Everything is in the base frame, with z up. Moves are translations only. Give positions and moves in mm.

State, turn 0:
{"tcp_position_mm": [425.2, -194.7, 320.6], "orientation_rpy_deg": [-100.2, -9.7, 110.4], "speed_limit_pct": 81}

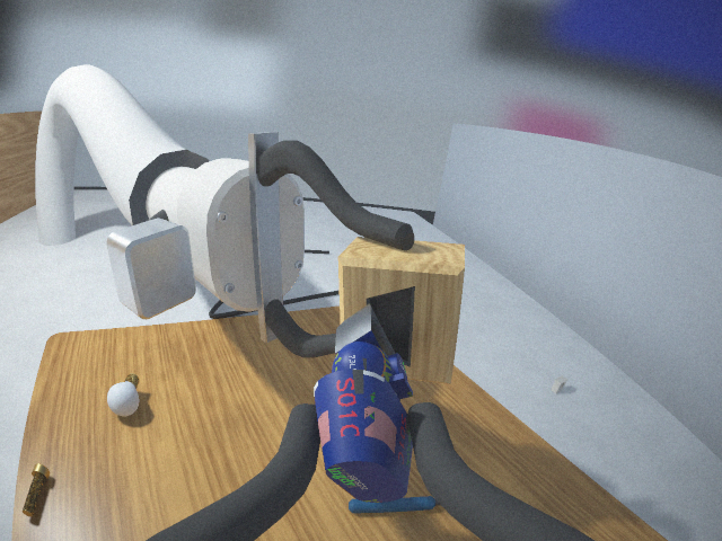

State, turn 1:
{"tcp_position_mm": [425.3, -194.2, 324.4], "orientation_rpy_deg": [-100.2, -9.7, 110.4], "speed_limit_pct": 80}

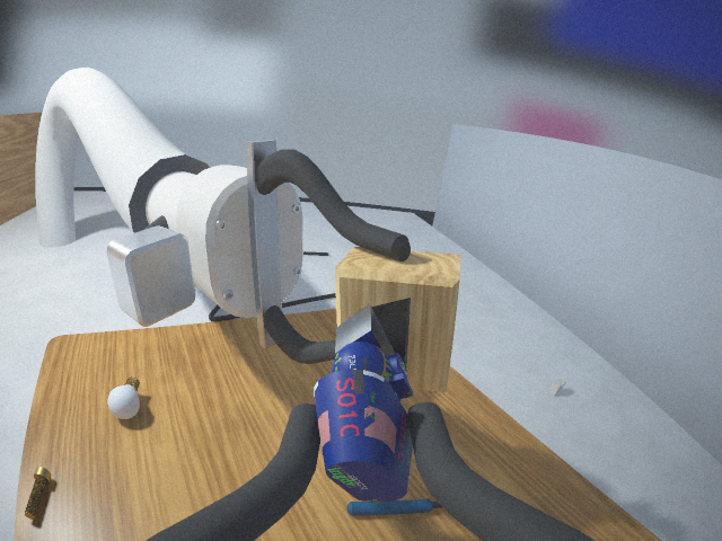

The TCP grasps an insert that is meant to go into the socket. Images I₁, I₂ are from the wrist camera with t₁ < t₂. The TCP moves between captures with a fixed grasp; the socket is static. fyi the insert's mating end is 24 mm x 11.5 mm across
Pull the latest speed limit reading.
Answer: 80%
